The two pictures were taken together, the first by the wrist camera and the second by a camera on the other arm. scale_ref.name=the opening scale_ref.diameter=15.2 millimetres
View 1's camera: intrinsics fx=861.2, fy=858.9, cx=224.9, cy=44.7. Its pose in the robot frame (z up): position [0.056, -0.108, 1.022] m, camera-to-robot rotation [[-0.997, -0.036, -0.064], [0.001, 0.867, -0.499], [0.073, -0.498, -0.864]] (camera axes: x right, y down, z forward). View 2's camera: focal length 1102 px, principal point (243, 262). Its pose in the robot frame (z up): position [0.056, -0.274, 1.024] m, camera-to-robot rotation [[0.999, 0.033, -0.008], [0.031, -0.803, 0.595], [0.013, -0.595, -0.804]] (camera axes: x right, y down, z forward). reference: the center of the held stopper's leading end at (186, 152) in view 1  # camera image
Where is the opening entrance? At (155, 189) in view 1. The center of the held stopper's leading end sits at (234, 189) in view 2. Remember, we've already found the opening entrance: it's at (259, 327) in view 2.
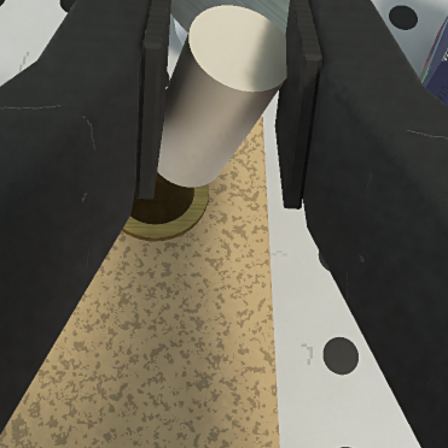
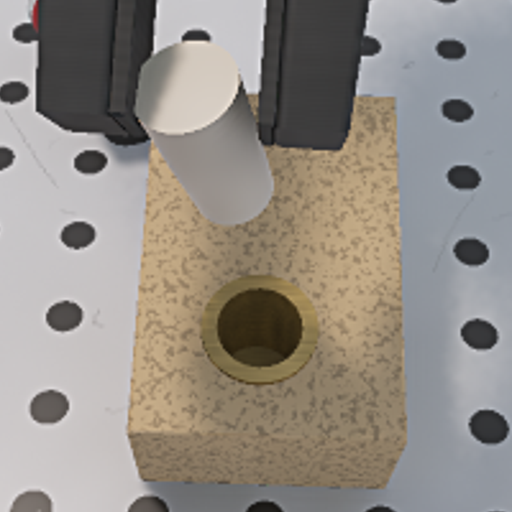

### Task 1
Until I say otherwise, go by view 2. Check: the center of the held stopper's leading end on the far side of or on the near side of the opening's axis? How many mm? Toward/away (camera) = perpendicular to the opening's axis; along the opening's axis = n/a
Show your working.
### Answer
View 2: tip at (234, 189), opening at (259, 327)
View 1: tip at (186, 152), opening at (155, 189)
Let g be the gap along the axis, d the offset away from view 2's camera, and s the offset to the right in view 2
s ≈ -4.8 mm
In view 2 it looks 21.2 mm out along the axis: 0.39 g + 0.92 d + 0.03 s = 21.2
In view 1 it looks 6.0 mm out along the axis: 0.51 g - 0.86 d + 0.01 s = 6.0
Solving: g = 29.7 mm, d = 10.6 mm
So: Far side, 10.6 mm

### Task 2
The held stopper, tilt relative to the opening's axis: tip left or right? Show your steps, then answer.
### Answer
Tip at (234, 189)
20 mm back along its center line: (200, 118)
If it were straight, that would be at (234, 118)
The difference has a component of 34.0 px left
At about 7.15 px/mm, that's 34.0 / 7.15 = 4.8 mm
Its rear end leans asin(4.8 / 20) = 14° that way, so its tip points right
So: Right

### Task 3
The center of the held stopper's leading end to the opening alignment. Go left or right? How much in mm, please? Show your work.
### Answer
Tip at (234, 189), opening at (259, 327)
Gap along the axis ≈ 29.8 mm
Pushed straight in, it lands at (234, 272)
Its miss has a component of 27.2 px left
Scale that way ≈ 5.62 px/mm
Offset = 27.2 / 5.62 = 4.8 mm
So: Right, 4.8 mm

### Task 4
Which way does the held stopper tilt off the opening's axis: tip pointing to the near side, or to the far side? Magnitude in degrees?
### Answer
0°
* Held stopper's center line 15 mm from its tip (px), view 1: (213, 100)
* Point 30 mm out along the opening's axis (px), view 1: (157, 98)
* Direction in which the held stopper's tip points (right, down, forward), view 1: [-0.31, 0.61, 0.73]
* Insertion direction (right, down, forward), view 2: [-0.01, 0.44, 0.90]
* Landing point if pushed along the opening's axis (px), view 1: (180, 239)

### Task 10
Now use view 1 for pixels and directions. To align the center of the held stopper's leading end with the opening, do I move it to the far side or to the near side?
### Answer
Far side

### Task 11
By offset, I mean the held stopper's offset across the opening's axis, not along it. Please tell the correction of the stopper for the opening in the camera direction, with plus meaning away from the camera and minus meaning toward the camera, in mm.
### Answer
+10.5 mm
